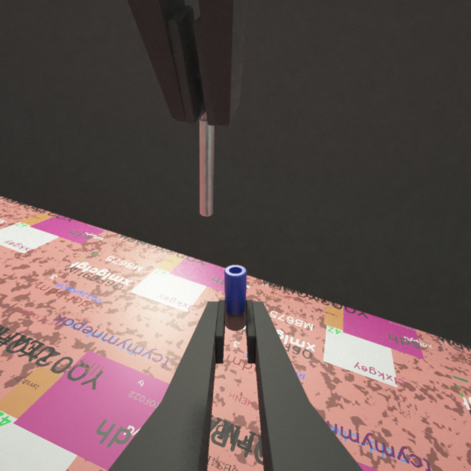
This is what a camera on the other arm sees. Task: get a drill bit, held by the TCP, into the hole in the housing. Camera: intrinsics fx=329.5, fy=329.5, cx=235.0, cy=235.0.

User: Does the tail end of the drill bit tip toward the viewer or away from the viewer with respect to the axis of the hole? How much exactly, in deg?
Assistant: Toward, 2°
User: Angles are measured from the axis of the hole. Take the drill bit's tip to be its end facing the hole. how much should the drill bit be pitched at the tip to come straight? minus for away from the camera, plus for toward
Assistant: +2°
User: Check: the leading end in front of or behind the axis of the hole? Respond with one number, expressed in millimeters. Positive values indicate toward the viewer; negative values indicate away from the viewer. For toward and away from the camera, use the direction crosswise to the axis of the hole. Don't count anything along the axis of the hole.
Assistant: 4.9
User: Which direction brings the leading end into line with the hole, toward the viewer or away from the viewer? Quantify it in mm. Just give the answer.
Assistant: Away, 4.9 mm
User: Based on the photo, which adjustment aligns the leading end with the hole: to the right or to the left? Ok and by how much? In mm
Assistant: Right, 8.9 mm
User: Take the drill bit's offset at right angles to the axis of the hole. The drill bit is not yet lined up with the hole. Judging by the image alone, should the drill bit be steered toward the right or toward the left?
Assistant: Toward the right
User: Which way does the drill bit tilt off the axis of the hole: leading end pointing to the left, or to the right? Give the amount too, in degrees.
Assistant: Left, 3°
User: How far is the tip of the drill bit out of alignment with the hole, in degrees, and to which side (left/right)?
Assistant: 3 degrees, left
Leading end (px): (206, 213)
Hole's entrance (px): (235, 270)
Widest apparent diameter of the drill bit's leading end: 13 px
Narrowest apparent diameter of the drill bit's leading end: 5 px
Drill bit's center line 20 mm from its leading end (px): (206, 145)
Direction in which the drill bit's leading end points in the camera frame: [-0.05, 0.89, 0.46]
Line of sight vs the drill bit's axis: 66°
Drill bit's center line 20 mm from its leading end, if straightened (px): (203, 145)
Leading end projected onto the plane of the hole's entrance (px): (209, 278)
